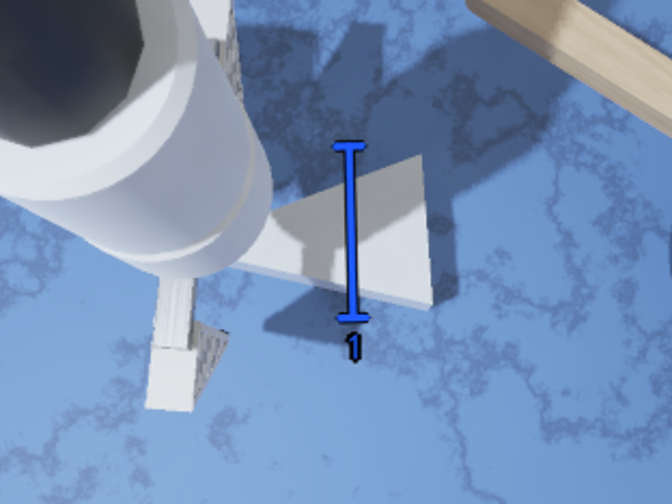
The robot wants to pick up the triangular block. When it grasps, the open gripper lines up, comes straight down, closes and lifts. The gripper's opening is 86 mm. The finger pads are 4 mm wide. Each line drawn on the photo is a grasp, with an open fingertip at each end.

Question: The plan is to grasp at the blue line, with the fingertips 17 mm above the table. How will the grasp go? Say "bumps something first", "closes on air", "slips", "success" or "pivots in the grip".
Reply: success
